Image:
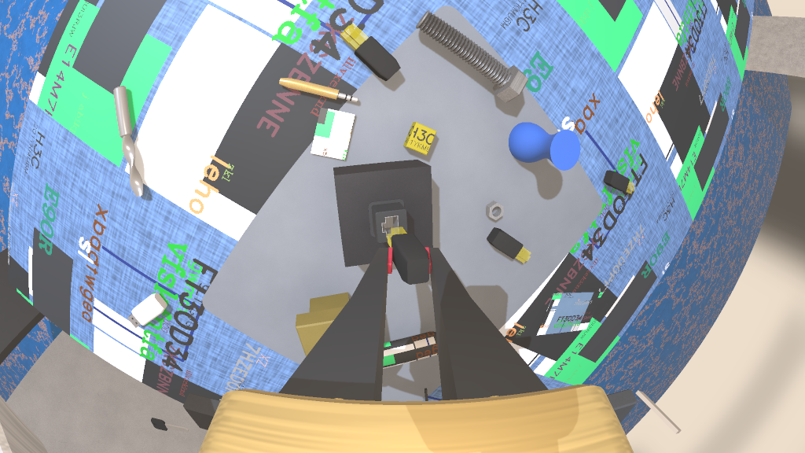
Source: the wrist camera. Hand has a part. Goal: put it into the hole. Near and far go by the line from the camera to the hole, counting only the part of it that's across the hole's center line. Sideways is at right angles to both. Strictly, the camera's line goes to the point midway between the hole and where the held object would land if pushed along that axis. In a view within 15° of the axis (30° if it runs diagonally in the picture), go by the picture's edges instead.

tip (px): (396, 236)
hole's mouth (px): (392, 226)
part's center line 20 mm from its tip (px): (405, 250)
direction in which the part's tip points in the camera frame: [-0.23, -0.32, 0.92]
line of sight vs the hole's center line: 22 deg
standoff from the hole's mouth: 6.8 mm
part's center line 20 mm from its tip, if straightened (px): (404, 250)
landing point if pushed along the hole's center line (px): (394, 232)
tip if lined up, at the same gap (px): (394, 230)
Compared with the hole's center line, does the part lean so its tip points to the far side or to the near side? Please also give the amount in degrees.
0 deg
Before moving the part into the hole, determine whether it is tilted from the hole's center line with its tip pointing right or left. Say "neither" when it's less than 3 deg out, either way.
neither
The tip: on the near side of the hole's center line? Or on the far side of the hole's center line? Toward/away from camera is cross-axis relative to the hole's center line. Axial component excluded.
far side
